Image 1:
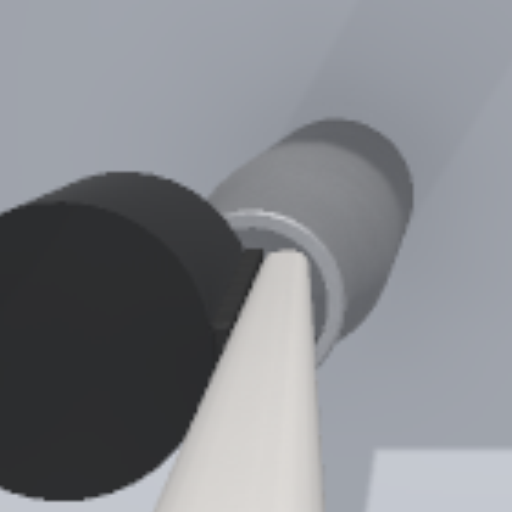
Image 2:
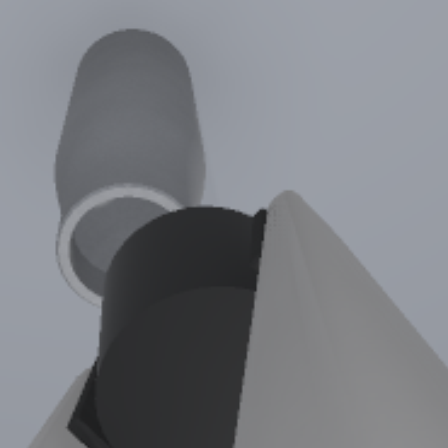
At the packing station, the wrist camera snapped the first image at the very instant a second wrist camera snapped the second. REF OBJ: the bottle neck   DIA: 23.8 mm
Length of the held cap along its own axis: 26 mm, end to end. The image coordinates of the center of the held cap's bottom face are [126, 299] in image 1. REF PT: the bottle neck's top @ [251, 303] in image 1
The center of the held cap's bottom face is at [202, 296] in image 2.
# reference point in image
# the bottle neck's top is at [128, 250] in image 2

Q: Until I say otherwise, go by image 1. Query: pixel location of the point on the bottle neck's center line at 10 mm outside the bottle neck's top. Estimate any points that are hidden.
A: [238, 320]

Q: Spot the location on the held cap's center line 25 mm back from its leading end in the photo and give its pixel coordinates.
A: [62, 350]

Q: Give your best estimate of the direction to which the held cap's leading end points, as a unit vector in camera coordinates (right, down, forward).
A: [-0.01, -0.05, 1.00]

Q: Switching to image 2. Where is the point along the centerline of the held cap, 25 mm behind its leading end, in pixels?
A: [215, 389]

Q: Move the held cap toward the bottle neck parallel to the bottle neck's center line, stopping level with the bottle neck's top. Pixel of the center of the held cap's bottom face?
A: [195, 232]

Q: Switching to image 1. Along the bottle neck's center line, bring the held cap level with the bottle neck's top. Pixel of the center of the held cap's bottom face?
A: [170, 263]

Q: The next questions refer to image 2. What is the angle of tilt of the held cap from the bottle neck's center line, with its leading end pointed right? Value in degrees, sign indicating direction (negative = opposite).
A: 0

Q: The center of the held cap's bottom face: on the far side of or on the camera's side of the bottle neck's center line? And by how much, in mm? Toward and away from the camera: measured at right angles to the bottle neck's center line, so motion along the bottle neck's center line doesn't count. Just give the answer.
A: Camera's side, 2.6 mm

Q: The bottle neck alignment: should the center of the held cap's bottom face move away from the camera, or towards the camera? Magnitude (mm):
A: Away, 2.6 mm

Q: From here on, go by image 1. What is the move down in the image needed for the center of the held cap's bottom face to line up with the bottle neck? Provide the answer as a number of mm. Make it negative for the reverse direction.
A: 5.2

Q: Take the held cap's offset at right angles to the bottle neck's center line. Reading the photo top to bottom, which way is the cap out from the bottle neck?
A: Toward the top

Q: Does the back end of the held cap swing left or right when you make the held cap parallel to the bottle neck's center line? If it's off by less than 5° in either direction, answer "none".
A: none
